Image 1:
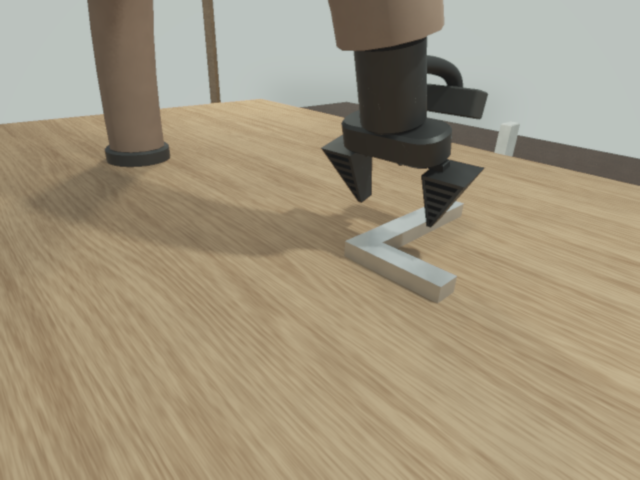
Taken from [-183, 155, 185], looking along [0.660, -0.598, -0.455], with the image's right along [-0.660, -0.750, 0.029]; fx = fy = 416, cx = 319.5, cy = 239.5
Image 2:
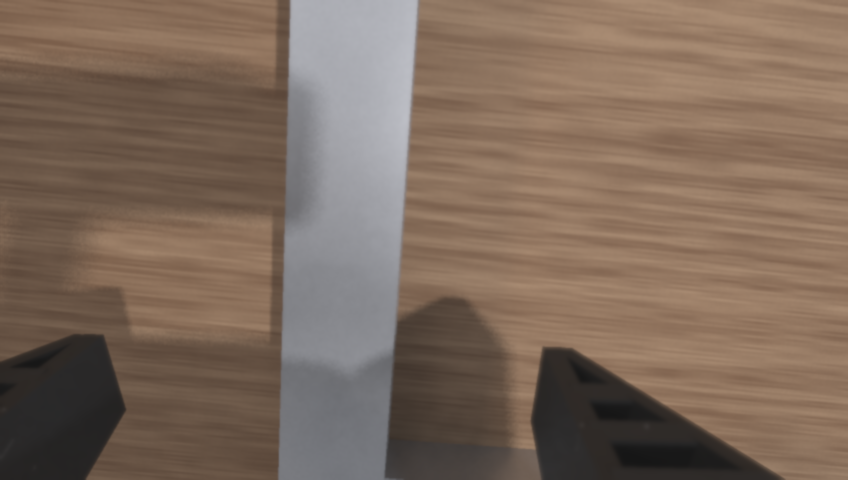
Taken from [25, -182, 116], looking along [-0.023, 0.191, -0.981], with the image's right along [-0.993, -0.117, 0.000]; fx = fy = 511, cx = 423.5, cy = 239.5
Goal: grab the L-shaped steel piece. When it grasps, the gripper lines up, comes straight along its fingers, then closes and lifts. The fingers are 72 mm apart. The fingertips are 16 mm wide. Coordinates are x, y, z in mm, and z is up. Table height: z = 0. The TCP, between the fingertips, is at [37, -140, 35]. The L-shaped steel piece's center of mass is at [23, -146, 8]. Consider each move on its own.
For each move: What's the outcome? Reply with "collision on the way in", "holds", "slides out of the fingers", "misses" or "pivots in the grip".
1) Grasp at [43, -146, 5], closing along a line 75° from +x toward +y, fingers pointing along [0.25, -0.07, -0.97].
collision on the way in
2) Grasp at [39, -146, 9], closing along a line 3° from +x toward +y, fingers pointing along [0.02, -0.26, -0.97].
holds
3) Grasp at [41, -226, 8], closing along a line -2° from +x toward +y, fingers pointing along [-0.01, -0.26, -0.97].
pivots in the grip
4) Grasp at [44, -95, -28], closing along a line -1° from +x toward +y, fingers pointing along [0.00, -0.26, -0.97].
collision on the way in
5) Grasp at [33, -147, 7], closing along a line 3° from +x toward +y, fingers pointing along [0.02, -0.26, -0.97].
holds
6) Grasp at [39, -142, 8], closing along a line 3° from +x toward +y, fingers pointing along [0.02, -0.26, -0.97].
holds
